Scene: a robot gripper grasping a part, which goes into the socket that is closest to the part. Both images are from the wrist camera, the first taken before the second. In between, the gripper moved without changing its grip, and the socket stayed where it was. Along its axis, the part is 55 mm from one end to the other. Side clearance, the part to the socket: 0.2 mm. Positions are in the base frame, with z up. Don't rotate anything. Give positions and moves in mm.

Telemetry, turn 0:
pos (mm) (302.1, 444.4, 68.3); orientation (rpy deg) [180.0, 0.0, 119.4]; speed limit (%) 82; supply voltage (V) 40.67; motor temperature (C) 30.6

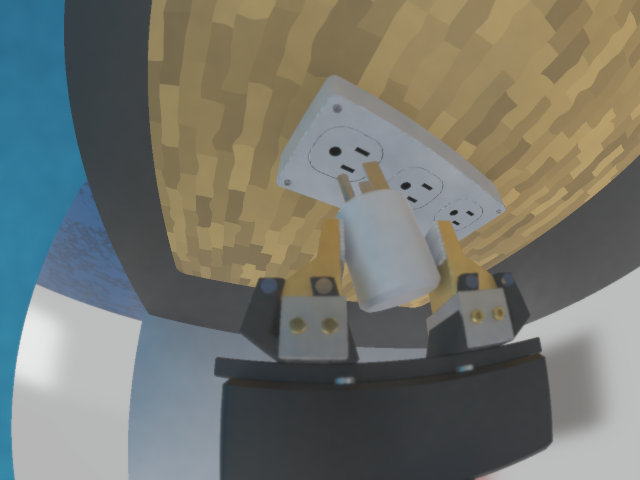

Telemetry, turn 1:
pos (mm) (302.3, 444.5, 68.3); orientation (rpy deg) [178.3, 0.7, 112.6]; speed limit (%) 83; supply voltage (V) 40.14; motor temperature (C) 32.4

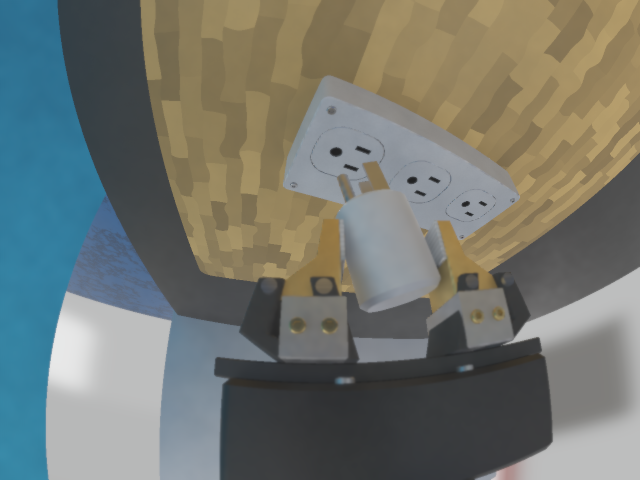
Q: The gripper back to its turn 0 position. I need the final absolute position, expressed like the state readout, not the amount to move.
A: (302.1, 444.4, 68.3)

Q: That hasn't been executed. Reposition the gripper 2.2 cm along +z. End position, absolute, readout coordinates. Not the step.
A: (302.3, 444.5, 90.3)
